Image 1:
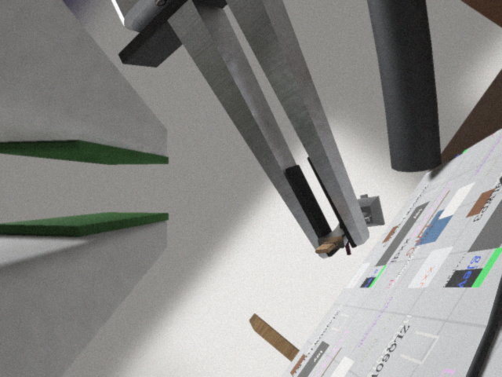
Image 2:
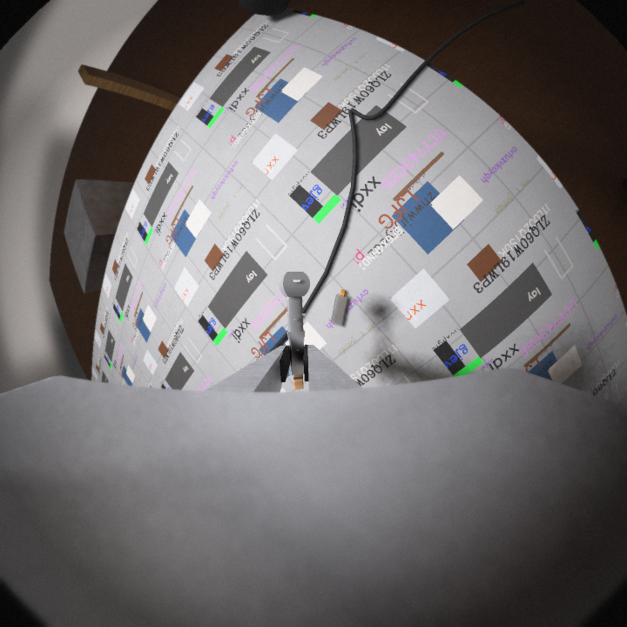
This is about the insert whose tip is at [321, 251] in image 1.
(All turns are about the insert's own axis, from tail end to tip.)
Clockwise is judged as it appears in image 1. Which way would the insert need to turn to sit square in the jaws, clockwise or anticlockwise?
Anticlockwise
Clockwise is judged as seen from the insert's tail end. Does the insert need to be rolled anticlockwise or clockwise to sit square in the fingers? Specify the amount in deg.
15° clockwise
